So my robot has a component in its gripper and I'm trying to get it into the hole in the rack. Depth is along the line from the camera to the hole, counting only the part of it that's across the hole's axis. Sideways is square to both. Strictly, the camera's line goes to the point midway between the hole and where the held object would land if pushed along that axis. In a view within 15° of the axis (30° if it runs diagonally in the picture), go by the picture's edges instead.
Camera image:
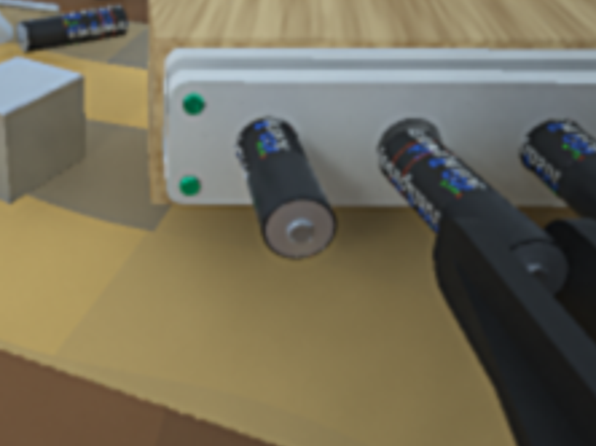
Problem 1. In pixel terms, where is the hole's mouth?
[409, 146]

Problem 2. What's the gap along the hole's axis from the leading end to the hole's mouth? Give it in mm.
1 mm

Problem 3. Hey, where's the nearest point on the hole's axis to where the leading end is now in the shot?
[410, 147]

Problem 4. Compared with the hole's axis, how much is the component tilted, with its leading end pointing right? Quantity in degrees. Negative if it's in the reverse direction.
-4.6

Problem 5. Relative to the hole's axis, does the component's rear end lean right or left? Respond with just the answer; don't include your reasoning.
right

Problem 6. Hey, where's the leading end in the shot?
[408, 156]

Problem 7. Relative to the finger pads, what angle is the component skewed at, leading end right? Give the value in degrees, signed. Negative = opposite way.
-1.8

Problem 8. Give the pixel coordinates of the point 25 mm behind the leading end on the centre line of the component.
[459, 206]

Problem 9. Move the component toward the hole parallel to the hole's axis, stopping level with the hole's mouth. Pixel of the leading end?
[407, 155]
